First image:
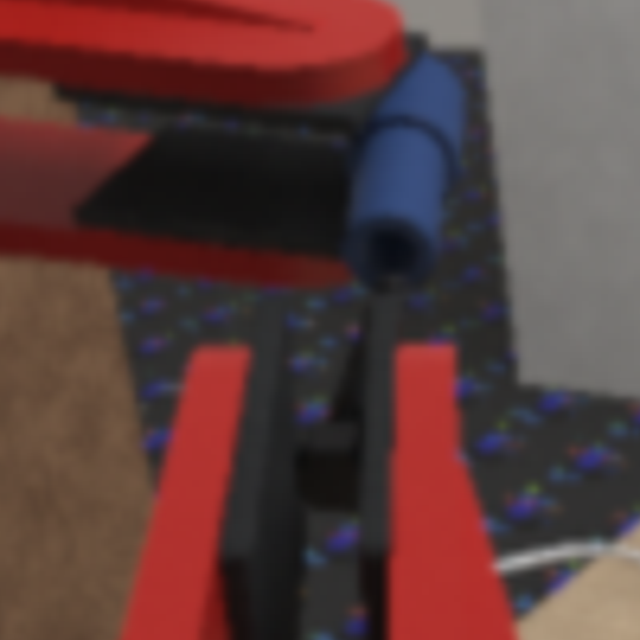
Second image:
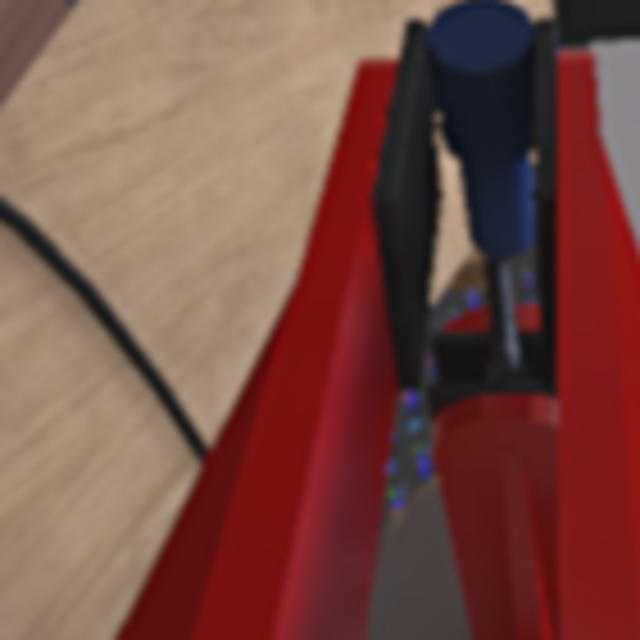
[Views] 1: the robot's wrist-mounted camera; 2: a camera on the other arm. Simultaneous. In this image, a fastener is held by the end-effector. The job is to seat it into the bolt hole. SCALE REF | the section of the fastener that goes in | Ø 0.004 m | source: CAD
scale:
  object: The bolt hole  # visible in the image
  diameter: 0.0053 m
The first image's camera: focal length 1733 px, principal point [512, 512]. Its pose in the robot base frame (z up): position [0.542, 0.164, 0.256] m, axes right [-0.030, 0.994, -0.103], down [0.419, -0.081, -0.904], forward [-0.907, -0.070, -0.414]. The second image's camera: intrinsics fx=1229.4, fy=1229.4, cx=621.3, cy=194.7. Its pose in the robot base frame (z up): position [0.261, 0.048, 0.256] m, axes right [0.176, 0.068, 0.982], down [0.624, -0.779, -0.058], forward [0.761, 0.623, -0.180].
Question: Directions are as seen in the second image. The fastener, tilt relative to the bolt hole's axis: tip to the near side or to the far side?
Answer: Far side
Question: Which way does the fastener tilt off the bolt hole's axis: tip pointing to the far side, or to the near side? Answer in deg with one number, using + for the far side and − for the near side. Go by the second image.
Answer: 5
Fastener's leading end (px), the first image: [394, 293]
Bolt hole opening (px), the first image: [389, 254]
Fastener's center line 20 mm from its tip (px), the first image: [355, 410]
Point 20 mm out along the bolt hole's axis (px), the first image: [373, 363]
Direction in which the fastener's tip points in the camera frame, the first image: [0.11, -0.58, 0.80]
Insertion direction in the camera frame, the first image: [0.01, -0.58, 0.81]
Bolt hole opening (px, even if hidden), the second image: [502, 233]
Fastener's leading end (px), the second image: [496, 254]
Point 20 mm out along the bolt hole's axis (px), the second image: [510, 317]
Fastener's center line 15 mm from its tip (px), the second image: [502, 323]
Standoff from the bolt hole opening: 5.6 mm
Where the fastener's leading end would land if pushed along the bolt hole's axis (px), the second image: [494, 229]
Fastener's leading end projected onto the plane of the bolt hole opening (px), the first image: [397, 264]
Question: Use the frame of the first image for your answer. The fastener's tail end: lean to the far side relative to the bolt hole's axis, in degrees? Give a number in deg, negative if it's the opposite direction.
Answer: 1
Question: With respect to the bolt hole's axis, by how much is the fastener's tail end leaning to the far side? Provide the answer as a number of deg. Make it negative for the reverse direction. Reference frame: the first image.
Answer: 1
